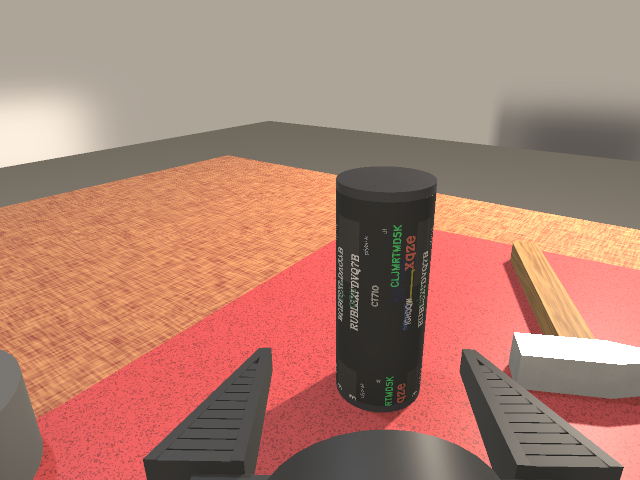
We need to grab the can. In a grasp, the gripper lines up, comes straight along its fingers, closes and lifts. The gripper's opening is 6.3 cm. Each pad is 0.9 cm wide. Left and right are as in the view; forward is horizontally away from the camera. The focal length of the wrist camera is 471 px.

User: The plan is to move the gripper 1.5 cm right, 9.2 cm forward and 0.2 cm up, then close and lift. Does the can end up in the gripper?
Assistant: No

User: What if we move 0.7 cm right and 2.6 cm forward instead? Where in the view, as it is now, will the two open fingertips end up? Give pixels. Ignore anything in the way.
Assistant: (295, 317) and (459, 318)

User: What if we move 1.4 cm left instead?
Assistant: (230, 359) and (418, 361)

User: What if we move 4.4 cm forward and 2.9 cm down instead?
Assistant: (284, 353) and (426, 354)

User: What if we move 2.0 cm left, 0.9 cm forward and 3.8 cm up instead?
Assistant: (206, 245) and (401, 245)
